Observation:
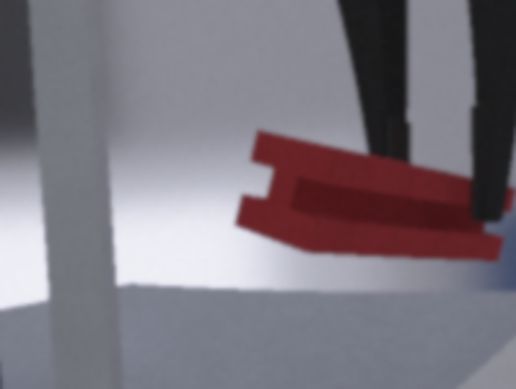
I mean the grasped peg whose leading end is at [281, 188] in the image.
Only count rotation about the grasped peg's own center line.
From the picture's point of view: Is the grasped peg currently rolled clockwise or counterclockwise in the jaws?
clockwise
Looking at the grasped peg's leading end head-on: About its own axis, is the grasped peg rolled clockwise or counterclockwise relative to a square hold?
clockwise
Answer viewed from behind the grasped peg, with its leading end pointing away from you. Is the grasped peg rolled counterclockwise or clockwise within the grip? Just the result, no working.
counterclockwise
